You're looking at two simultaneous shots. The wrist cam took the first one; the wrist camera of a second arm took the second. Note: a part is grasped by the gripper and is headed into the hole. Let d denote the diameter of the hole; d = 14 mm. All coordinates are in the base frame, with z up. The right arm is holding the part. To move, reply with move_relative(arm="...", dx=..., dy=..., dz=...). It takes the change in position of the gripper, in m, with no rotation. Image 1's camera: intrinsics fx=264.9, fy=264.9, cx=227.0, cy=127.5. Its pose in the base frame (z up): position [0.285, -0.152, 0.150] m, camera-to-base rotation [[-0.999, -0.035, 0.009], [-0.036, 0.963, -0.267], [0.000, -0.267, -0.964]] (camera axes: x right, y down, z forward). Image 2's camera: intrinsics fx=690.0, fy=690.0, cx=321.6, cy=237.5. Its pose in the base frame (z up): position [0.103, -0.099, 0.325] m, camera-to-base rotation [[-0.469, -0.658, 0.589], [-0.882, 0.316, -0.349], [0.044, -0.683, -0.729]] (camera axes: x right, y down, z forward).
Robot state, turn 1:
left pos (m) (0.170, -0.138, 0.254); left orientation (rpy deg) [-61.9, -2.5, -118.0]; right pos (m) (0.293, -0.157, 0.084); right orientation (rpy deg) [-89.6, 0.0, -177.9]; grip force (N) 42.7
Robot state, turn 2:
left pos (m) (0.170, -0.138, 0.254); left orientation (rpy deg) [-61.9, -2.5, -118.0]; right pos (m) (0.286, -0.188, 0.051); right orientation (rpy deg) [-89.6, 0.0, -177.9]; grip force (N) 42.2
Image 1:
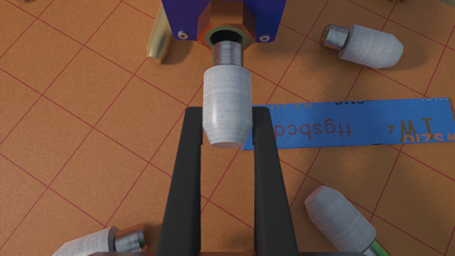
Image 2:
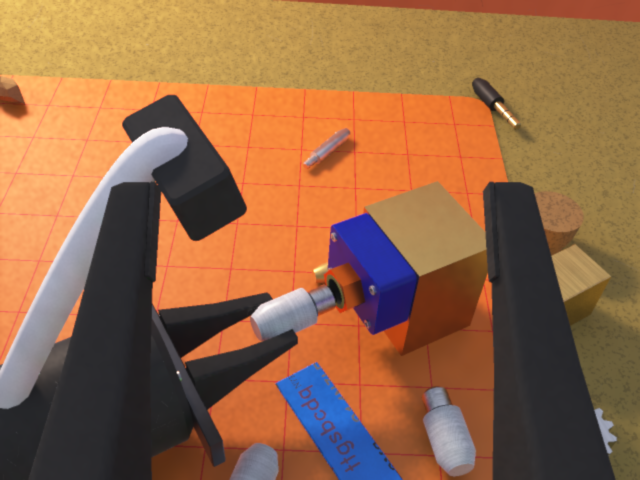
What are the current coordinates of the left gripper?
(0.170, -0.138, 0.254)
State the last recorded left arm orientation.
[-61.9, -2.5, -118.0]
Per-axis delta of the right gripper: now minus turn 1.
(-0.007, -0.031, -0.033)
